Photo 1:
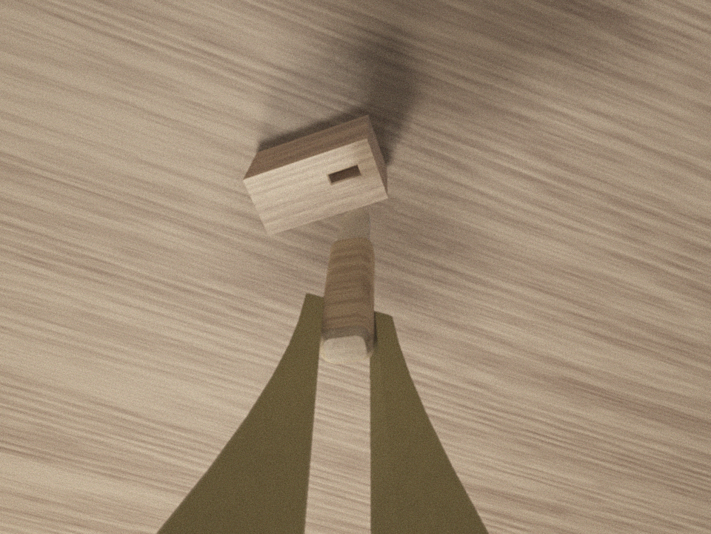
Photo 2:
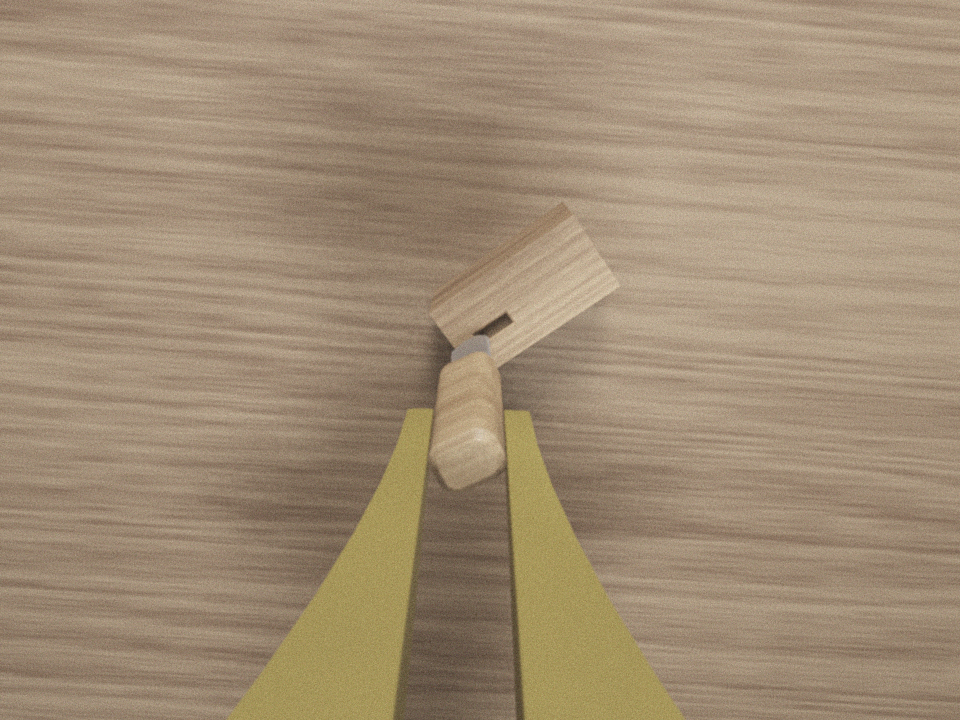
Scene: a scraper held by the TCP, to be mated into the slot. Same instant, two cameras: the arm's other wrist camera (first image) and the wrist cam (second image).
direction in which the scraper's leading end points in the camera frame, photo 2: [0.00, -0.30, 0.95]
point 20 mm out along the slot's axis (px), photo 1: [342, 191]
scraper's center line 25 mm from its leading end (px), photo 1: [353, 237]
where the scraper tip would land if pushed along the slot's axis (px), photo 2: [472, 318]
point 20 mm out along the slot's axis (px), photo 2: [494, 345]

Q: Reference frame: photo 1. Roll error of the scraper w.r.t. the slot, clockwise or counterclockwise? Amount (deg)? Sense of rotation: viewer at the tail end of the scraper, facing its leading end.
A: clockwise, 9.5 degrees

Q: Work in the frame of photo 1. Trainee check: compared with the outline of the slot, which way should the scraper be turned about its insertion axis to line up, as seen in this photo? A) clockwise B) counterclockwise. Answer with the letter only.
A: B
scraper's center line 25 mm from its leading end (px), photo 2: [470, 363]

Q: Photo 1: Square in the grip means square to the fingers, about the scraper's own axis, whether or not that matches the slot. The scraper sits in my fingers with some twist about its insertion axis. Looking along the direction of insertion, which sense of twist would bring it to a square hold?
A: Clockwise

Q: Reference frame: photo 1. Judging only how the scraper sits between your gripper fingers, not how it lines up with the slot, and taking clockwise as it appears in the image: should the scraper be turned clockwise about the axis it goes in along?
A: Yes
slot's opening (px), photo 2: [493, 329]
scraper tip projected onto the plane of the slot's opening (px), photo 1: [357, 186]
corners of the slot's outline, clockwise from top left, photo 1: [327, 174], [357, 165], [360, 174], [331, 183]
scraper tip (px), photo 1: [355, 210]
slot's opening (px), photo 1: [344, 174]
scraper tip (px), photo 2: [471, 339]
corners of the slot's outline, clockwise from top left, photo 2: [472, 335], [506, 312], [513, 323], [480, 345]

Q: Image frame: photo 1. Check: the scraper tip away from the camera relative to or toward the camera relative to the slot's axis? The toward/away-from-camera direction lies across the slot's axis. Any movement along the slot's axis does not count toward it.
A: away

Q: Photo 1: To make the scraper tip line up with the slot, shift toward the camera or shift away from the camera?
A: toward

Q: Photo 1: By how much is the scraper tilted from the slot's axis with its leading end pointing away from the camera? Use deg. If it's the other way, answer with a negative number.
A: 0.0

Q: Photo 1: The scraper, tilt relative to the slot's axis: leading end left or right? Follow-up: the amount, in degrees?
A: 0.0 degrees
